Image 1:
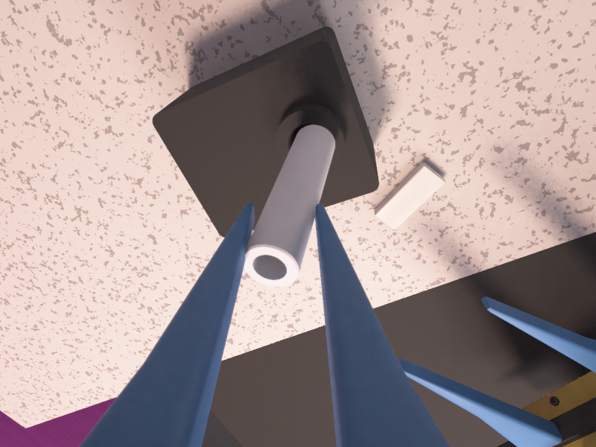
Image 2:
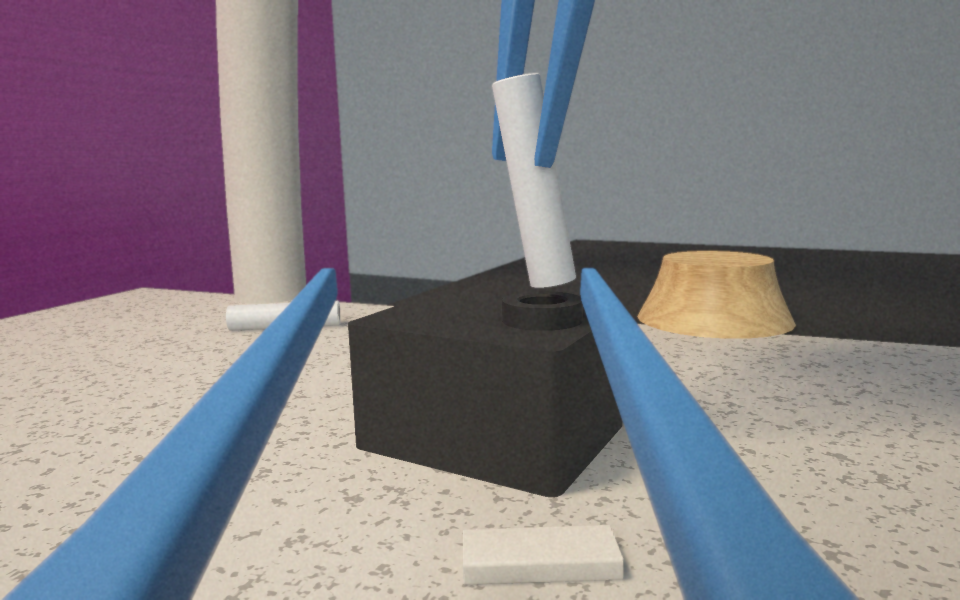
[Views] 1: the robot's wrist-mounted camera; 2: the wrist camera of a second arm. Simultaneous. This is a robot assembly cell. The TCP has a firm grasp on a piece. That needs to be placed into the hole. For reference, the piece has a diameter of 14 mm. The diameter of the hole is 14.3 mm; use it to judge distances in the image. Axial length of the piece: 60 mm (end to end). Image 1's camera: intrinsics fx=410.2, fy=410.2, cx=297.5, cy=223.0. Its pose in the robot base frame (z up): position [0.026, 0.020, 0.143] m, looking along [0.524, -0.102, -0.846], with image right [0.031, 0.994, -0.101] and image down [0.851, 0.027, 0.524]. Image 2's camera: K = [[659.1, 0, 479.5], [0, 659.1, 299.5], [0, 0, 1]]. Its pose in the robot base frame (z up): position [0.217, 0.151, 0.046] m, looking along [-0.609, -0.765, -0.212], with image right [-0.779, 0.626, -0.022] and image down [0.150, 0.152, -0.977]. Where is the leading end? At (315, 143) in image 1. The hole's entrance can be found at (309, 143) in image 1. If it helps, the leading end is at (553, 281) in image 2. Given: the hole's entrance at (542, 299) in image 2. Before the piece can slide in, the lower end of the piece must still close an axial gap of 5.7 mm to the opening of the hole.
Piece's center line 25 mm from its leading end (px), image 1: (300, 184)
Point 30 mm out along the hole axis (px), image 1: (301, 179)
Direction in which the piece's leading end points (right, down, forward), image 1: [0.21, -0.63, 0.75]
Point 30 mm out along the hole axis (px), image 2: (542, 200)
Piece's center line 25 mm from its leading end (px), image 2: (538, 200)
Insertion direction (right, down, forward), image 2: [0.02, 0.98, 0.21]
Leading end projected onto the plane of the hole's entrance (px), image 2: (553, 299)
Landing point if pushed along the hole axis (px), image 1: (316, 137)
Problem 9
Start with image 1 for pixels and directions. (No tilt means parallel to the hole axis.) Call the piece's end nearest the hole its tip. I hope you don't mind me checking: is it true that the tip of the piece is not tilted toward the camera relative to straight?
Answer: No
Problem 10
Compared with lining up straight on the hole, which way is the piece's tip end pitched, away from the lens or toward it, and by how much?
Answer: Toward the lens, 9.2°
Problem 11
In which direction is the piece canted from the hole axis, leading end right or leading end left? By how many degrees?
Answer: 4.8° right
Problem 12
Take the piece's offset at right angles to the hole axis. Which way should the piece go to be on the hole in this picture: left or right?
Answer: left
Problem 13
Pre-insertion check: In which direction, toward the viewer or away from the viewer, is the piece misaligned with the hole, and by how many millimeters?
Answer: Toward the viewer, 3 mm
